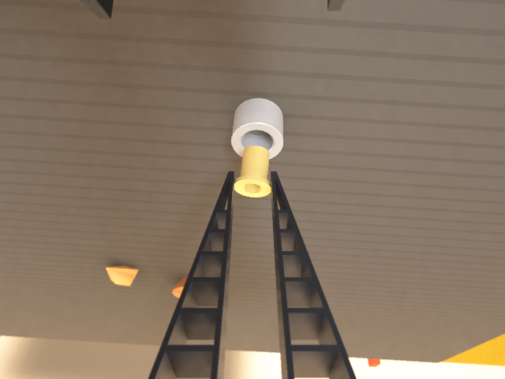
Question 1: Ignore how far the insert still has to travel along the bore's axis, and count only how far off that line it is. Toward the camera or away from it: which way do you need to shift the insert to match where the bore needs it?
Away
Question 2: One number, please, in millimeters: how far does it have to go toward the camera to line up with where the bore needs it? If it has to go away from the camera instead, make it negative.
-2.9 mm
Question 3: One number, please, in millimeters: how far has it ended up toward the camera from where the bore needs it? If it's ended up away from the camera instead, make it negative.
+2.9 mm
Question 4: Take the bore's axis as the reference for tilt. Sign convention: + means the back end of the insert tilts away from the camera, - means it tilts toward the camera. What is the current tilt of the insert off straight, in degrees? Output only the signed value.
+11
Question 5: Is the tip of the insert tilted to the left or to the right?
The tip is tilted to the right.
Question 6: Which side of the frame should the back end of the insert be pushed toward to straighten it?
Right
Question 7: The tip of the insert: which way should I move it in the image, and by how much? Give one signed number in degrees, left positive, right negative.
3°
